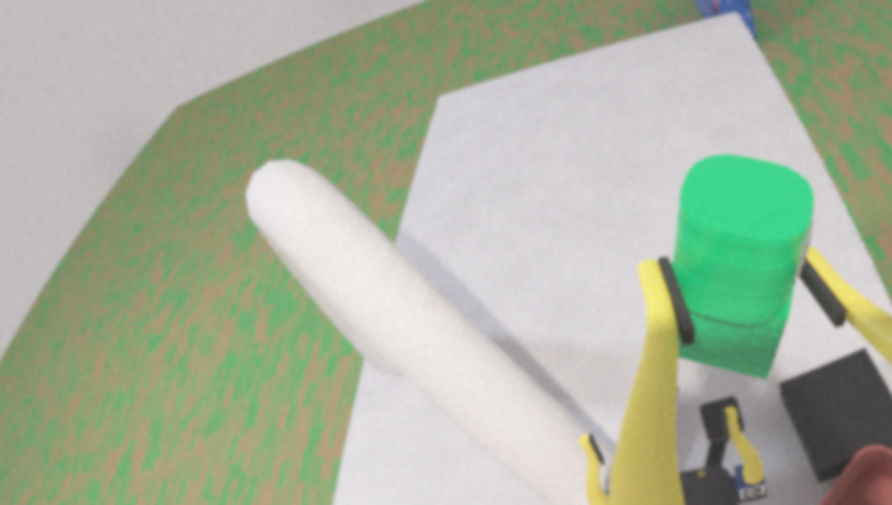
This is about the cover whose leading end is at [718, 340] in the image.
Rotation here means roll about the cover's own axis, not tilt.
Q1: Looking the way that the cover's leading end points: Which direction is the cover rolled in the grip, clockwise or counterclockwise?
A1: clockwise

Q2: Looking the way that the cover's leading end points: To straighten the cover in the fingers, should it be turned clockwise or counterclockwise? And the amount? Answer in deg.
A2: 25° counterclockwise

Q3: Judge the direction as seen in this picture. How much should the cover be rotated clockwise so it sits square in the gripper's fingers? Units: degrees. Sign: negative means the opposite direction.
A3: -25
